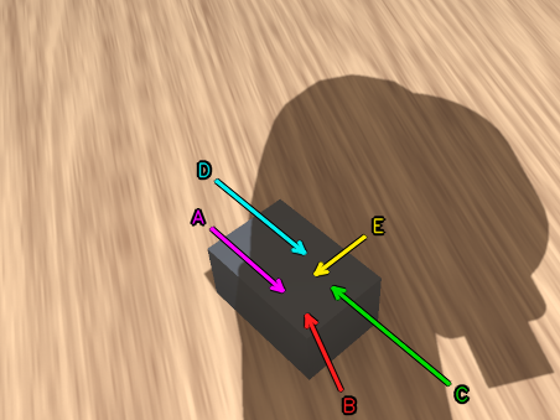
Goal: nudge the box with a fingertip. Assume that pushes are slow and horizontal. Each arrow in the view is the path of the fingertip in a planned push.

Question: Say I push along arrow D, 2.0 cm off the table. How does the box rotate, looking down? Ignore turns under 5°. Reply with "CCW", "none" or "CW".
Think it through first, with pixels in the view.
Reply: The push goes from [216, 181] to [304, 252].
In the view, it goes mostly right.
The center of mass is at [294, 285]. Projected to the push's height, it's at [293, 279].
The push's line passes above the center of mass.
Pushing right, above the center of mass, turns it clockwise.
Answer: CW
